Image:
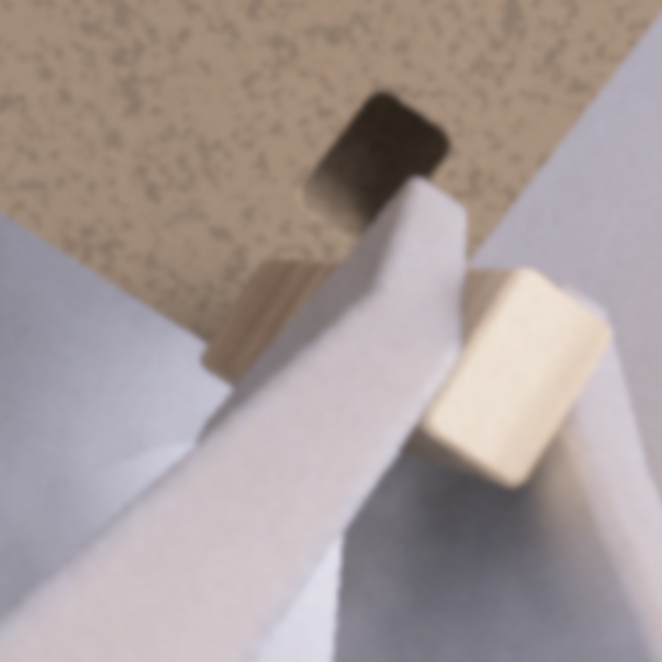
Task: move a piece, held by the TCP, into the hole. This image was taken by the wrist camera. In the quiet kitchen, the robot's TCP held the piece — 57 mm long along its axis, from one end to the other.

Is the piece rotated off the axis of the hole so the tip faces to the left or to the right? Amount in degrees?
15 degrees left
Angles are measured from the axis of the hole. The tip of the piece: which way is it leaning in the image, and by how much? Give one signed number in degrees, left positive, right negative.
15°
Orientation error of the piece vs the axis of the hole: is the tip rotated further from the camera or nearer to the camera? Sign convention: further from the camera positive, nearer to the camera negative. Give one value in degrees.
16
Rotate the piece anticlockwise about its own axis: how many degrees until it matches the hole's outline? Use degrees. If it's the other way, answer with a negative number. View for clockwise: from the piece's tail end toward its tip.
1
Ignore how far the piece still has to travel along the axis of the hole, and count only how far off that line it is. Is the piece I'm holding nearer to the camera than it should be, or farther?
It's farther than it should be.
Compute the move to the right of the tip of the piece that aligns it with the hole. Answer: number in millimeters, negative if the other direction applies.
10.4
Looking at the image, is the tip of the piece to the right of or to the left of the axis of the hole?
Left
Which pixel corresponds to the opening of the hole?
(374, 170)
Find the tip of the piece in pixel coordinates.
(264, 331)
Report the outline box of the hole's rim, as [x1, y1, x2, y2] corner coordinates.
[291, 83, 458, 254]
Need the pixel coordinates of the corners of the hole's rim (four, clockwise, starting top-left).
(376, 83), (458, 141), (372, 254), (291, 199)
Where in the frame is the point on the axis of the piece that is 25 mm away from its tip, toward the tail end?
(352, 347)
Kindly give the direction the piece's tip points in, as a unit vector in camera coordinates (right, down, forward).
[-0.33, -0.09, 0.94]
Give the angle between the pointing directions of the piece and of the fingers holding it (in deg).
32
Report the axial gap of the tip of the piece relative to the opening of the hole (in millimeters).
9.1
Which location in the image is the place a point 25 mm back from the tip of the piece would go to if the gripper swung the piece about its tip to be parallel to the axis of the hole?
(271, 461)
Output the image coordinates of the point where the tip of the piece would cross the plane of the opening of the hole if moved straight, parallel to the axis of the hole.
(262, 293)
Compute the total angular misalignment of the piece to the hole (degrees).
22
